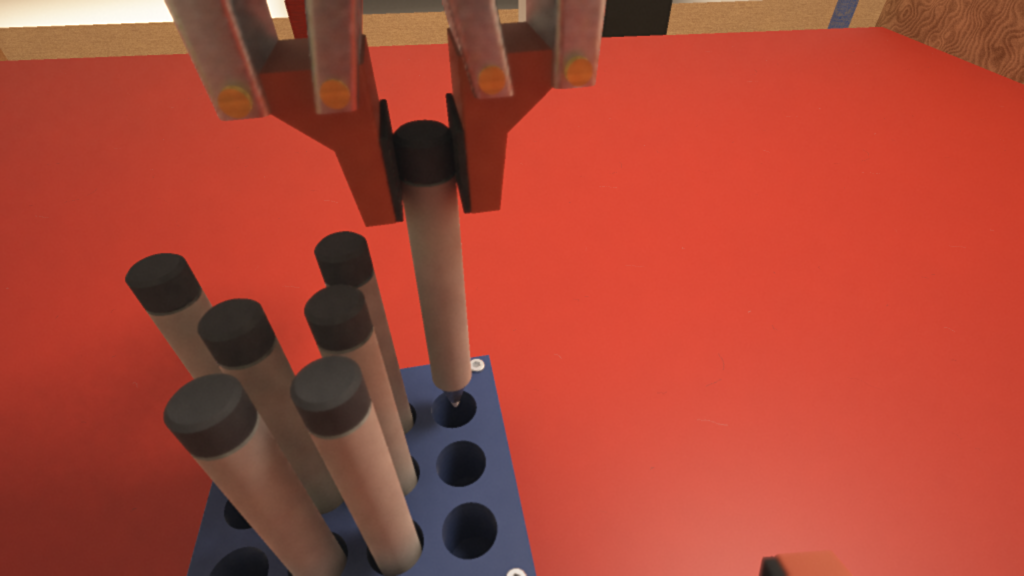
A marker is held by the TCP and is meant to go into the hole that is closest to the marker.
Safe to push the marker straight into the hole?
Yes. It's lined up and straight, so push it straight in.

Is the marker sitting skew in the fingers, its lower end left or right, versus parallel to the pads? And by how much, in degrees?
left, 1 degree

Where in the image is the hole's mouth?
(454, 408)

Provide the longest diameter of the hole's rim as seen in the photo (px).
46 px

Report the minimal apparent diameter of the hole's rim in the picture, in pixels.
38 px

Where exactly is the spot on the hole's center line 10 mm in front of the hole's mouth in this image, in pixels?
(451, 390)

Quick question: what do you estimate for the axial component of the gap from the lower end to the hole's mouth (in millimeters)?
2.8 mm

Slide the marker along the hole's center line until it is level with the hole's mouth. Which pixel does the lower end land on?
(456, 410)
